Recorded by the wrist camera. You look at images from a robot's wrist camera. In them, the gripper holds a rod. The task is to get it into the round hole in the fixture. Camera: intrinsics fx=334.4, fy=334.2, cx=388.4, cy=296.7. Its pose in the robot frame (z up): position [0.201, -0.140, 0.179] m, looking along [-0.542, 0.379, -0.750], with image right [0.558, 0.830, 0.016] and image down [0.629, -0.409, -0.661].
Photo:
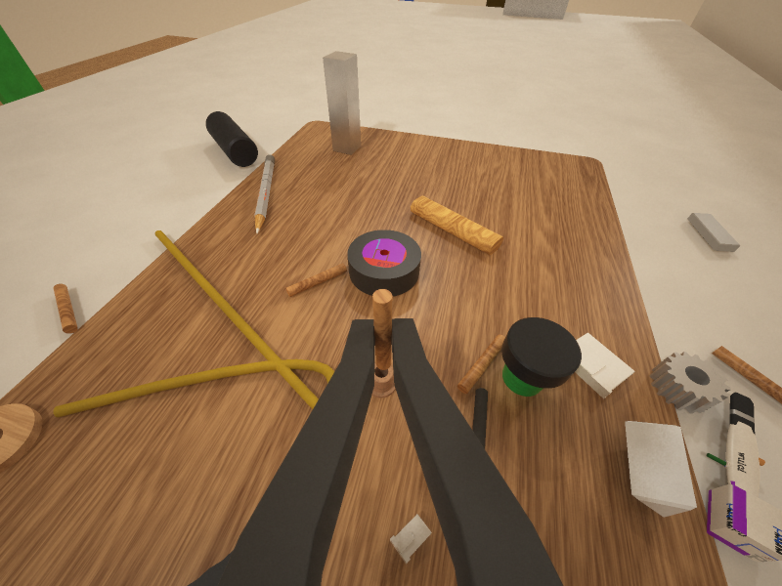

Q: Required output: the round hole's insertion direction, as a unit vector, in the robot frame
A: [0.00, 0.00, -1.00]
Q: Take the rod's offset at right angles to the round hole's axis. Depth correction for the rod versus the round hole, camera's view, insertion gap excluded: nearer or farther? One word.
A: farther
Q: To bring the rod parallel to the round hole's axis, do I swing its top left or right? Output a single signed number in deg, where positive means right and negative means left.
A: 1
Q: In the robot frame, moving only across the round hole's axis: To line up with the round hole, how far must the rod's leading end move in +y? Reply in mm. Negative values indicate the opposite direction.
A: 5.6
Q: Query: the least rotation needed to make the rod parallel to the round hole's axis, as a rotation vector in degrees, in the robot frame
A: [0, 1, 0]
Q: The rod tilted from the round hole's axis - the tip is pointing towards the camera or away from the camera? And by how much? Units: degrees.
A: Towards, 1 degree
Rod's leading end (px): x=383, y=363
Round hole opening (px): x=381, y=371
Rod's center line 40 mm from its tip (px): x=382, y=306
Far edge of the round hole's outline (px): x=381, y=365
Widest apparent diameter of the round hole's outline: 14 px
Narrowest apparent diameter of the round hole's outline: 12 px
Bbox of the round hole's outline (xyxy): [374, 365, 388, 377]
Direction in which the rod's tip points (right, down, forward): [0.00, 0.67, 0.74]
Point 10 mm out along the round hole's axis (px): x=381, y=362
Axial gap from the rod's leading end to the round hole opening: 29.0 mm
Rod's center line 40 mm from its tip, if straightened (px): x=384, y=307
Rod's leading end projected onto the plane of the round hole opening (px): x=383, y=391
